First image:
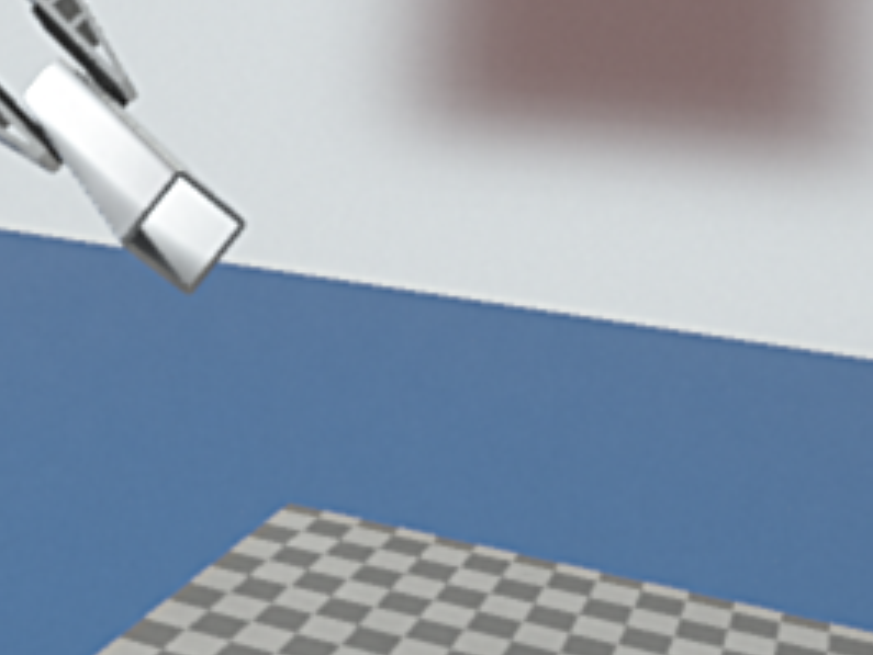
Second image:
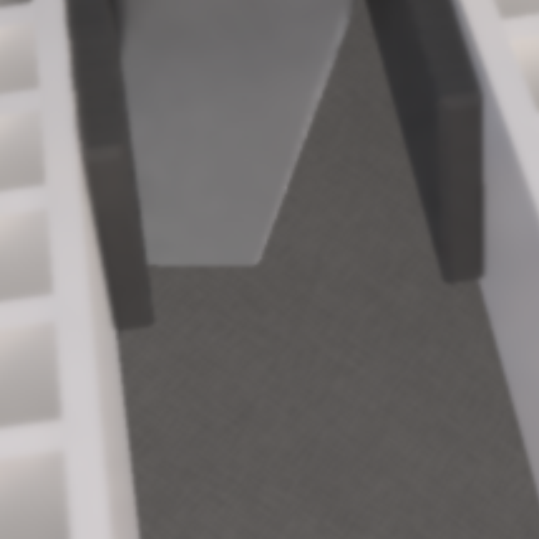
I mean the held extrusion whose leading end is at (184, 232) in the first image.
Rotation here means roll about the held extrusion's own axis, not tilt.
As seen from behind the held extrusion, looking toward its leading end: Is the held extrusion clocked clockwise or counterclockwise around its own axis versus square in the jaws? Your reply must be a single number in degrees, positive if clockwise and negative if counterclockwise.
+8.6
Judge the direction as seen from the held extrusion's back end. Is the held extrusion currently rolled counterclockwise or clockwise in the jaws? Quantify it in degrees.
8.6 degrees clockwise
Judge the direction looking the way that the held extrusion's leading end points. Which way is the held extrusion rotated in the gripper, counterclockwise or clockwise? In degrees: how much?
8.6 degrees clockwise
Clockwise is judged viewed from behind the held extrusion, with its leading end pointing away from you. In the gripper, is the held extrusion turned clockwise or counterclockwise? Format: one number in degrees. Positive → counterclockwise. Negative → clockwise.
-8.6
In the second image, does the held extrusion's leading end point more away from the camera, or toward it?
away
